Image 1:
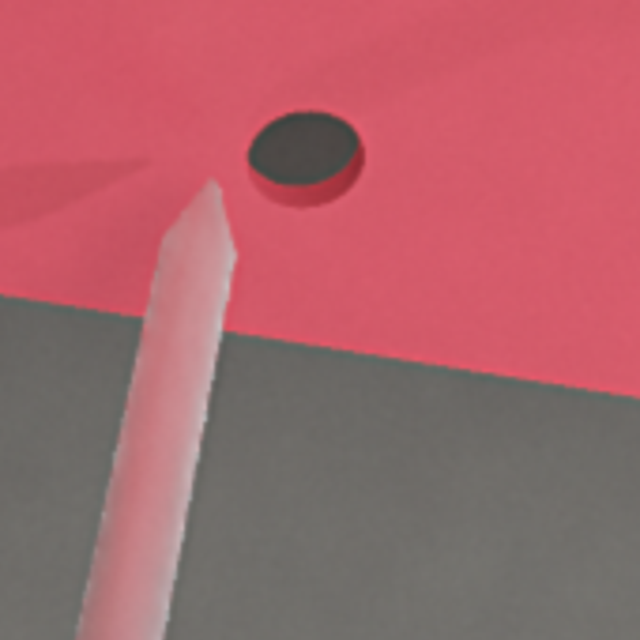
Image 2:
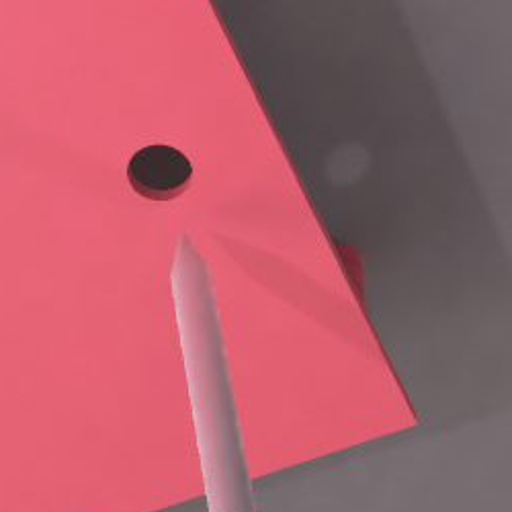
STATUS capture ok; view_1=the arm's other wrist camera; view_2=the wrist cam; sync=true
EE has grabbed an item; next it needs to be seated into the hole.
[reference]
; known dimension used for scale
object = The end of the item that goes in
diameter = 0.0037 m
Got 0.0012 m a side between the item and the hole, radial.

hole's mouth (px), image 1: [305, 159]
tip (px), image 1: [211, 183]
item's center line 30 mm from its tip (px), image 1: [125, 609]
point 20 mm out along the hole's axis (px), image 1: [362, 410]
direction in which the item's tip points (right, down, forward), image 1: [0.23, -0.50, 0.84]
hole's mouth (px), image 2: [159, 173]
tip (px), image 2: [183, 235]
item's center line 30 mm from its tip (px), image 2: [228, 486]
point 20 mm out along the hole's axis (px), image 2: [143, 296]
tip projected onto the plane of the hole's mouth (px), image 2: [185, 216]
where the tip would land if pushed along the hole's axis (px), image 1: [205, 146]

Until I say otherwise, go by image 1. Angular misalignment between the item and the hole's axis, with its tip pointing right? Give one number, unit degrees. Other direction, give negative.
13

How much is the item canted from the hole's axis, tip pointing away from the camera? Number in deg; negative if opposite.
0

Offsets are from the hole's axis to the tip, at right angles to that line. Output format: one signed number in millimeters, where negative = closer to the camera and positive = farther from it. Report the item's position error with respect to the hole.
-2

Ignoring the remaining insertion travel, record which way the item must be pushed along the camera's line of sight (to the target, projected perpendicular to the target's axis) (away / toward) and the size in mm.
Away, 2 mm

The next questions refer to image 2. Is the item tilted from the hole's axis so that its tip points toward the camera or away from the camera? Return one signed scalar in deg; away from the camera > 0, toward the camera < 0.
-8
